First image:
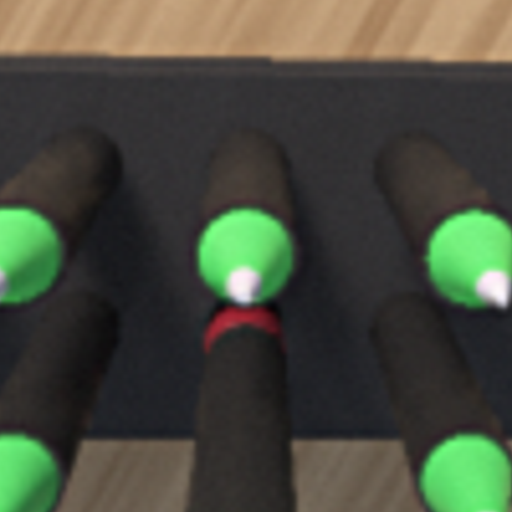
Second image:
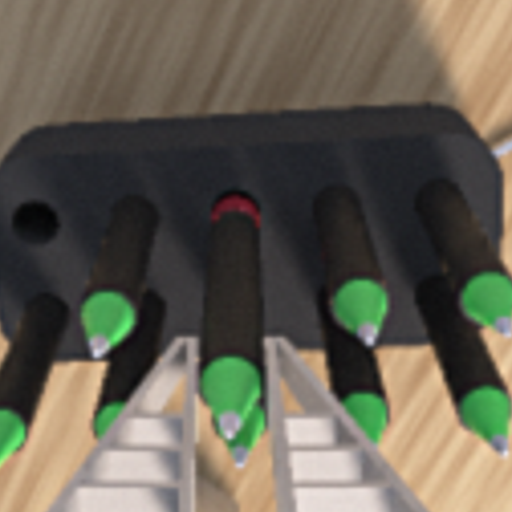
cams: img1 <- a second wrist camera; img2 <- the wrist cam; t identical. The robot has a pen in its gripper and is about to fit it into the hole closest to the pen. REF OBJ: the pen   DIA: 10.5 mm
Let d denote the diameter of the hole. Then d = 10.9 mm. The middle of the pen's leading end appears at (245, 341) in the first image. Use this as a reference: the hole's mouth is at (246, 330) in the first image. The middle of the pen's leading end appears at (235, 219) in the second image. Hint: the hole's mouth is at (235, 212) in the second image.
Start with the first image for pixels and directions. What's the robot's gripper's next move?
It's lined up and straight, so slide it straight in.
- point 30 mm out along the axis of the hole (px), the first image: (244, 403)
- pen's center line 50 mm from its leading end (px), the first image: (241, 494)
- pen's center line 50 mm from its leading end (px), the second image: (232, 310)
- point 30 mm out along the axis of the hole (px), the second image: (234, 262)
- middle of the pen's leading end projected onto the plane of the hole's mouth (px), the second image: (235, 211)
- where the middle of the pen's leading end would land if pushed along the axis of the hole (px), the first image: (246, 331)
